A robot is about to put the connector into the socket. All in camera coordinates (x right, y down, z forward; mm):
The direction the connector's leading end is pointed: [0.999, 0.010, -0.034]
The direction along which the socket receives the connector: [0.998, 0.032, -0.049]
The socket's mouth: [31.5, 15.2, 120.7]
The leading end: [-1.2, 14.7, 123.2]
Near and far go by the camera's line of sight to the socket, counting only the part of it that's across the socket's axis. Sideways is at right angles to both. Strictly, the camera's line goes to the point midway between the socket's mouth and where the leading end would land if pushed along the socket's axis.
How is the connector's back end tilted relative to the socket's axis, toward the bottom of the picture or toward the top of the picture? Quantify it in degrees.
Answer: 1 deg down
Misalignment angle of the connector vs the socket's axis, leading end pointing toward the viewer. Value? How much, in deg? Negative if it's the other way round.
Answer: -1
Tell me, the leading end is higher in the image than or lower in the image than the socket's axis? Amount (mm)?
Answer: 0 mm
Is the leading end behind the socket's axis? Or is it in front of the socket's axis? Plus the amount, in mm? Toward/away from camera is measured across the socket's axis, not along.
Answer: 1 mm behind
